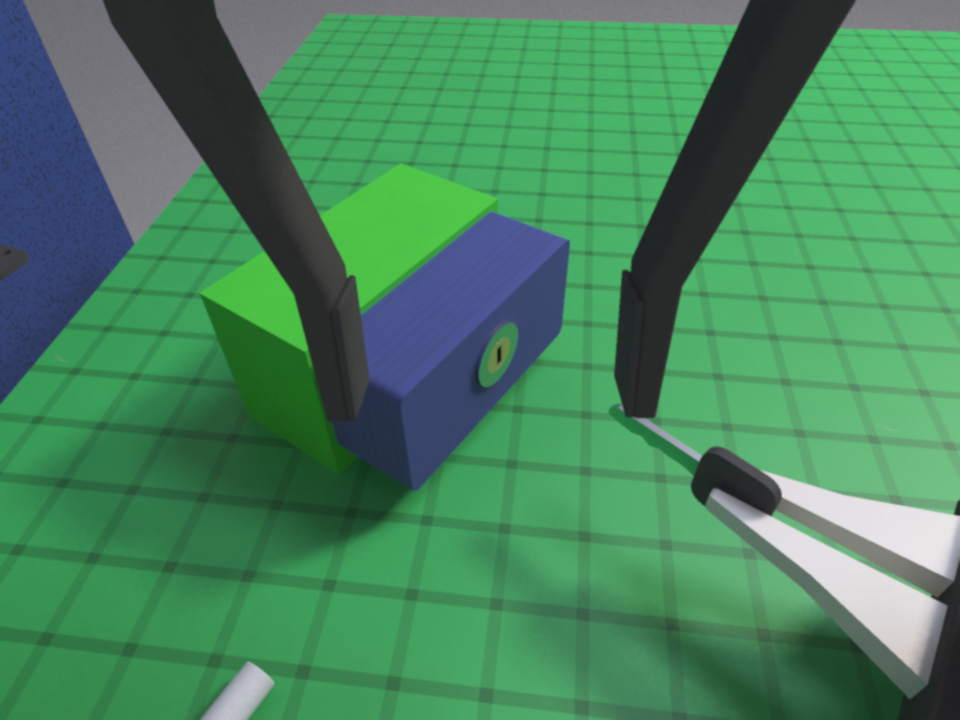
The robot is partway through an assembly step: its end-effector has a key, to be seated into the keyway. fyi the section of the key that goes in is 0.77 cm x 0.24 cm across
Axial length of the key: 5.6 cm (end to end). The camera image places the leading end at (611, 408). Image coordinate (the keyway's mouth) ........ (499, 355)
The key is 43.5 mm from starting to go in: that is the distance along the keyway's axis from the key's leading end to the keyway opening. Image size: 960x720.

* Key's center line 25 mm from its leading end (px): (677, 453)
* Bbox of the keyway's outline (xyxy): [496, 344, 501, 365]
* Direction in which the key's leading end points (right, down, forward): [-0.70, -0.50, 0.51]
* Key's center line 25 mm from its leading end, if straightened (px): (684, 443)
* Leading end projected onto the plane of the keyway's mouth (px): (499, 355)
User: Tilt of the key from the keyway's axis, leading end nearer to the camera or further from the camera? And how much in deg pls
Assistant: Further, 7 degrees
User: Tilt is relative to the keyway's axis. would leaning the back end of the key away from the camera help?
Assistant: yes
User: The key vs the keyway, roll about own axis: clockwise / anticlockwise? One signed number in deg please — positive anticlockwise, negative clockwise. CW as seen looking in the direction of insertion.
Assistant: -2
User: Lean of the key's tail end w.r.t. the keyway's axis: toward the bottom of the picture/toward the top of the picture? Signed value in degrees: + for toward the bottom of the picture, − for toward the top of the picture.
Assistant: 8
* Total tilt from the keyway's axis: 11 degrees
